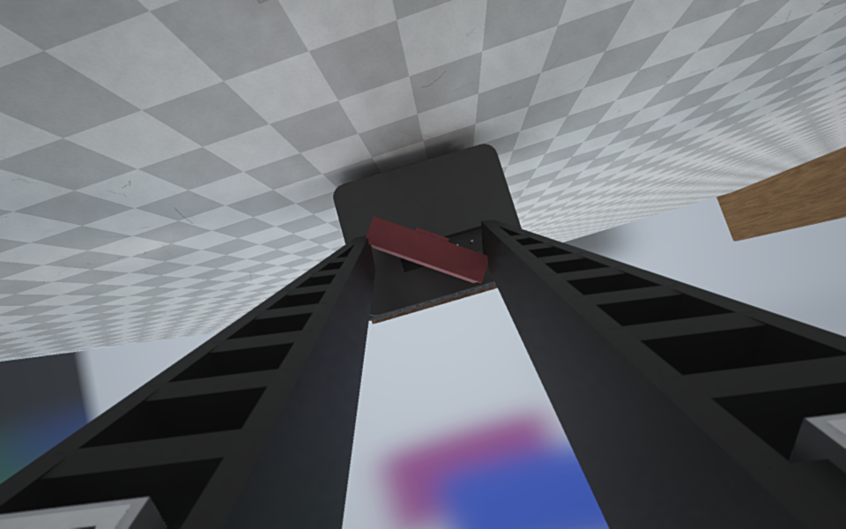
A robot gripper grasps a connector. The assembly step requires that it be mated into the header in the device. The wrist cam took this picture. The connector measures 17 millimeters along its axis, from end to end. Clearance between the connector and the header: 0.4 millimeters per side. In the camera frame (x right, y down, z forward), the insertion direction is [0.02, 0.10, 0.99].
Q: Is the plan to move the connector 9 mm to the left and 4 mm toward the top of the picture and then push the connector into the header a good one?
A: No. That move goes the wrong way. Tilt the connector's back end 3 degrees toward the top of the picture, pivoting on its leading end. Roll it 35 degrees anticlockwise, as seen from its back end. Shift the connector 9 mm to the right and 4 mm toward the top of the picture. Then slide it straight in.
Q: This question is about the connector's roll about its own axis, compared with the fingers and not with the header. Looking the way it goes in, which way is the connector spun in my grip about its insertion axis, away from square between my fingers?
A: Clockwise
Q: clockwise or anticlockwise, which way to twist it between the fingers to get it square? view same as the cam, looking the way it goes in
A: anticlockwise
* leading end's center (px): [426, 254]
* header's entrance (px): [450, 246]
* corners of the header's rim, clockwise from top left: [397, 249], [495, 221], [502, 243], [404, 272]
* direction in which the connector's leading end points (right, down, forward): [0.01, 0.06, 1.00]
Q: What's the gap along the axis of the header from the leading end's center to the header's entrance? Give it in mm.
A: Hard to tell from nearly end-on: about 0 to 10 mm. A look from the side would help.
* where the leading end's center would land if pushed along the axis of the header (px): [427, 257]
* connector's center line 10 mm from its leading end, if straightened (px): [426, 250]
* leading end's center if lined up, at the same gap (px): [451, 243]
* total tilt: 3 degrees
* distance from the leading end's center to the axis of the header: 10 mm
